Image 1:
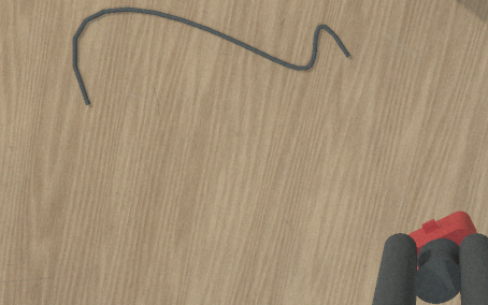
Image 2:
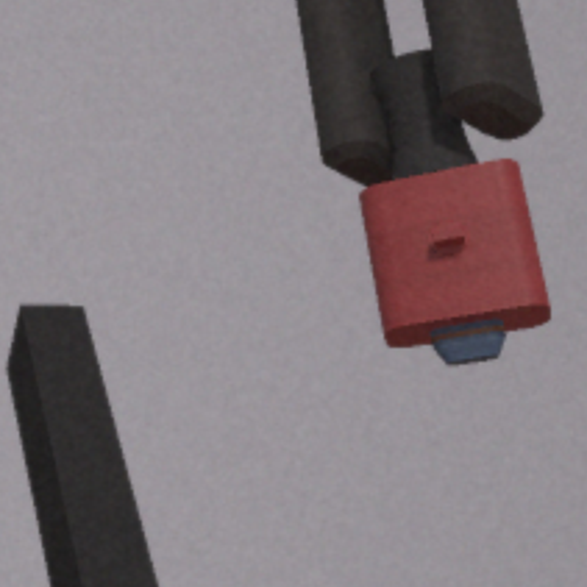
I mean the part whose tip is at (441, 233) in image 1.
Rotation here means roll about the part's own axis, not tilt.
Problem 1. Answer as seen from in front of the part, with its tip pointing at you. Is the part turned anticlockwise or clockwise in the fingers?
Clockwise
